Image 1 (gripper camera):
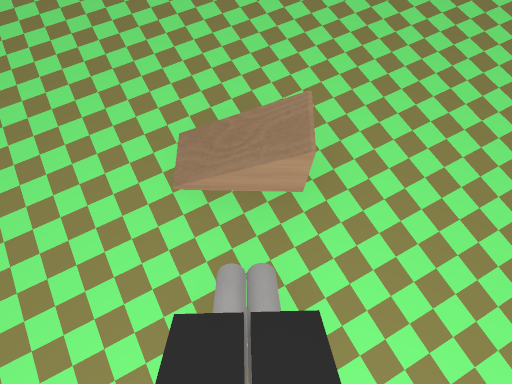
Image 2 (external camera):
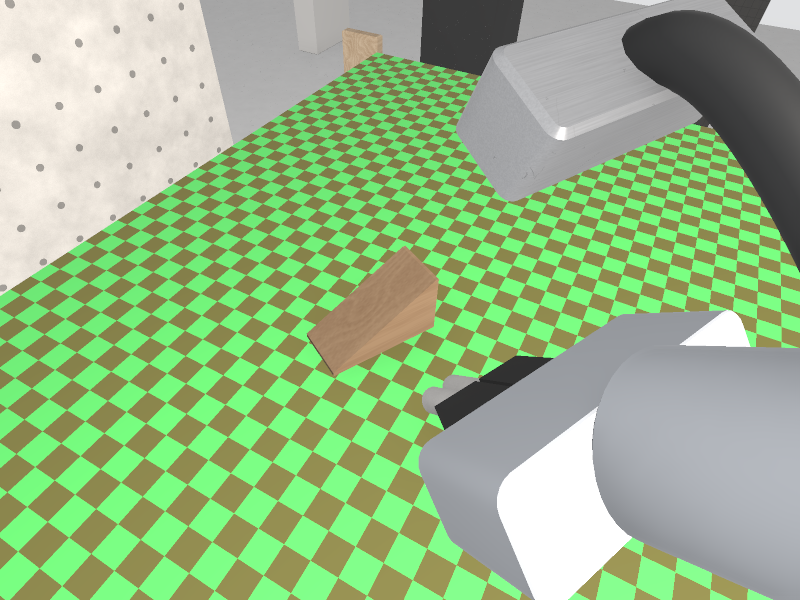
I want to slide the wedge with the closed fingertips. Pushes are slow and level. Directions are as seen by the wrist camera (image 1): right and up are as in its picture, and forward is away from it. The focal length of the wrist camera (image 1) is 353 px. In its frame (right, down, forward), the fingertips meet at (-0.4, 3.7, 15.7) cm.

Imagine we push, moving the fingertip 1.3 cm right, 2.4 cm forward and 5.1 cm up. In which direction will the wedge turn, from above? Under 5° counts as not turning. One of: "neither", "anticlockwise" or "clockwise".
anticlockwise

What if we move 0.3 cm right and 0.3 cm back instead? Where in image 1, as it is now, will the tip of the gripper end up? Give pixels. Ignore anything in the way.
(254, 276)

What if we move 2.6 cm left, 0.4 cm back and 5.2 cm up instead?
(186, 156)
